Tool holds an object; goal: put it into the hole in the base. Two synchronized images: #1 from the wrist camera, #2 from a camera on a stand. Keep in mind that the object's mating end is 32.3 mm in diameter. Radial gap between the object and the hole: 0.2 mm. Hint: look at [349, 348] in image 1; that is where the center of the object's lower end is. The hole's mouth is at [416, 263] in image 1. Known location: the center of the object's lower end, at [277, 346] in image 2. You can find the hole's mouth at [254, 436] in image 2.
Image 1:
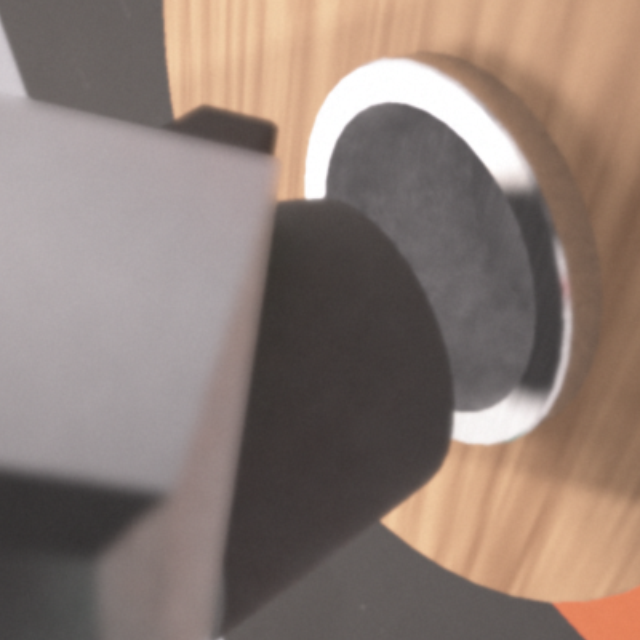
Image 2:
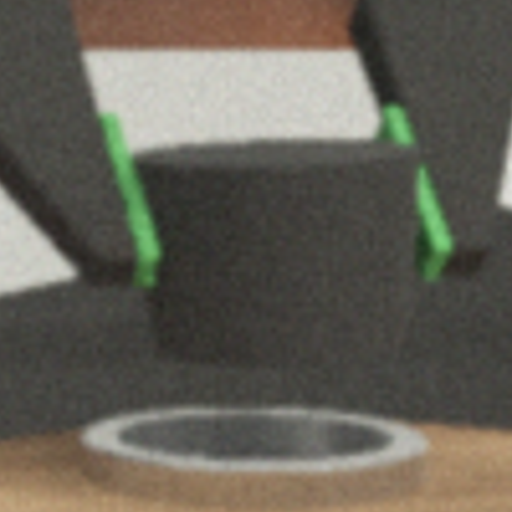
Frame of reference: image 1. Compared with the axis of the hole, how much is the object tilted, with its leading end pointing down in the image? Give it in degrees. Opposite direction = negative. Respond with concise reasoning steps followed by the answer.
Leading end at [349, 348]
10 mm back along its center line: [256, 385]
If it were straight, that would be at [256, 388]
The difference has a component of 2.7 px up in the image
At about 11.39 px/mm, that's 2.7 / 11.39 = 0.2 mm
Its tail end leans asin(0.2 / 10) = 1° that way, so its leading end points down in the image
Answer: 1

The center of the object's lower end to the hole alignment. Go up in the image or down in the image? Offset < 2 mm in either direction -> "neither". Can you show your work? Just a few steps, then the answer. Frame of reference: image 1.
Leading end at [349, 348], hole at [416, 263]
Gap along the axis ≈ 9.9 mm
Pushed straight in, it lands at [428, 313]
Its miss has a component of 51.0 px down in the image
Scale that way ≈ 9.82 px/mm
Offset = 51.0 / 9.82 = 5.2 mm
Answer: Up

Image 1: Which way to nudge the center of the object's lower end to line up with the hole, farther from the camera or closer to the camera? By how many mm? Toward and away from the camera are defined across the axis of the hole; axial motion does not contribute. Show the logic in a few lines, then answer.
Image 1: leading end at [349, 348], hole at [416, 263]
Image 2: leading end at [277, 346], hole at [254, 436]
Let g be the gap along the axis, d the offset away from image 1's camera, and s the offset downward in image 1
s ≈ 5.2 mm
In image 1 it looks 8.8 mm out along the axis: 0.82 g + 0.57 d - 0.02 s = 8.8
In image 2 it looks 2.5 mm across the axis (right is positive): 0.97 d + 0.23 s = 2.5
Solving: g = 9.9 mm, d = 1.3 mm
Answer: Closer, 1.3 mm

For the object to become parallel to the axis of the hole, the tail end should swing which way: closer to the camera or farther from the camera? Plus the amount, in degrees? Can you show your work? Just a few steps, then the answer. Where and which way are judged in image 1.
If it were straight, the object would be seen about 62° from end-on
It's seen about 60° from end-on
Its tail end leans 62 - 60 = 2° closer to the camera, so its leading end points farther from the camera
Answer: Farther, 2°
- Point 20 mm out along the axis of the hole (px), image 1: [238, 331]
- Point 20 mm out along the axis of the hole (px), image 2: [257, 265]
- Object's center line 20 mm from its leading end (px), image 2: [274, 176]
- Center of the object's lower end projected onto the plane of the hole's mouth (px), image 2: [275, 429]

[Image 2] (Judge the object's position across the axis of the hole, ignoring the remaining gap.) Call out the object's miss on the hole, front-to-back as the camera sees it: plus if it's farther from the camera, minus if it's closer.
+4.7 mm

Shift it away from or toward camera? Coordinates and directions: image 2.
Toward

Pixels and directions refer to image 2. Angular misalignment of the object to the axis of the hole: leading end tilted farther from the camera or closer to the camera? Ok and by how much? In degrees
Farther, 1°

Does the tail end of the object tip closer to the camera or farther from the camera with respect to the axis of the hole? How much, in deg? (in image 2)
Closer, 1°
